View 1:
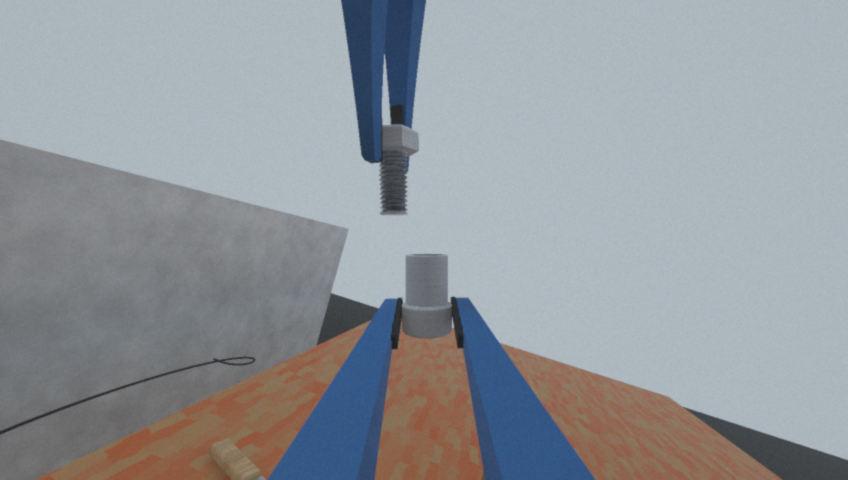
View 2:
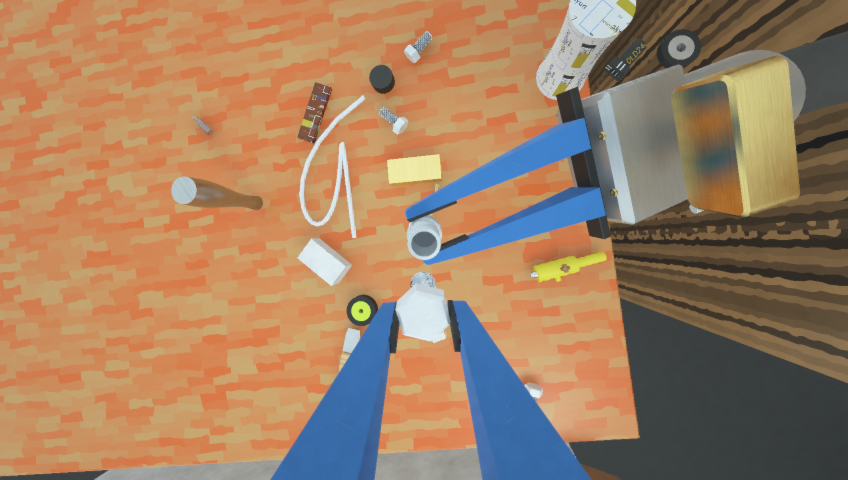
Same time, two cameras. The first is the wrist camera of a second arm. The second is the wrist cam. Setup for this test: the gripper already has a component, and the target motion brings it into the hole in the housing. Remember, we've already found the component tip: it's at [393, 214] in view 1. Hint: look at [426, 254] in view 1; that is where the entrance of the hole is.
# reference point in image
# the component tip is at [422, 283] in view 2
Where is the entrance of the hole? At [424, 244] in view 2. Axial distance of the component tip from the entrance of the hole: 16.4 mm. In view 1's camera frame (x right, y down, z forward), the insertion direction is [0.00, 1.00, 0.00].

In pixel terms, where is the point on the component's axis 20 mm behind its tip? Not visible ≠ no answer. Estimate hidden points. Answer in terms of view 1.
[393, 166]
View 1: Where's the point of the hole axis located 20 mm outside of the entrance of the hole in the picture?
[426, 204]
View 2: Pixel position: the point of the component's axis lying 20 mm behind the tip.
[423, 301]
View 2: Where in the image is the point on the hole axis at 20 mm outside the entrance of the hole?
[424, 255]
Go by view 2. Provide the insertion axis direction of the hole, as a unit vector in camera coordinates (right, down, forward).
[0.01, -0.25, 0.97]
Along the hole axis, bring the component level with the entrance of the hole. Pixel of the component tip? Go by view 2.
[423, 271]
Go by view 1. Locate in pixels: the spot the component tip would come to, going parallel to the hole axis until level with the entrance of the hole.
[394, 254]
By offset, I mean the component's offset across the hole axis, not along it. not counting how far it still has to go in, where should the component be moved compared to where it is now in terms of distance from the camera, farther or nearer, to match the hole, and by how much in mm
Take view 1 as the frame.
nearer, 6.1 mm
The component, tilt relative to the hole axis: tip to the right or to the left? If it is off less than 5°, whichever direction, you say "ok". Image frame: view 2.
ok
